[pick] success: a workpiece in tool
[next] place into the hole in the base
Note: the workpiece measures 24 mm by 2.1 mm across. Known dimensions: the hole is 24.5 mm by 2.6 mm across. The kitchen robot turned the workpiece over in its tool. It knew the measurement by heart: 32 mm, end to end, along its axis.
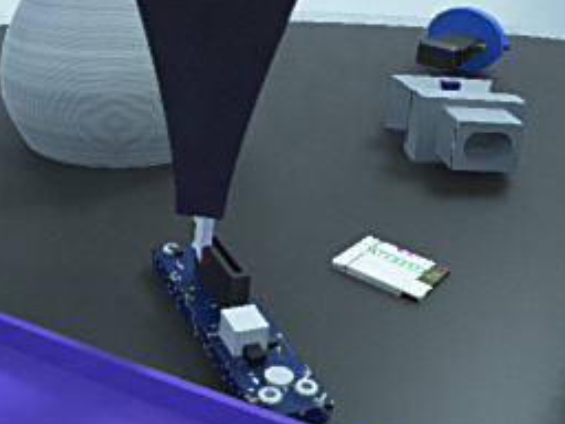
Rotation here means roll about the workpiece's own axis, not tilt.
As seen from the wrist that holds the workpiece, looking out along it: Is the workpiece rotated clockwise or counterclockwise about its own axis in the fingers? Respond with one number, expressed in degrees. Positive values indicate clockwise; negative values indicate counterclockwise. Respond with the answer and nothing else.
-15
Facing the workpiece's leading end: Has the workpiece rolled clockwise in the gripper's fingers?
Yes
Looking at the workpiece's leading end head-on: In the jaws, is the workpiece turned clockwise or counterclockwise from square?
Clockwise
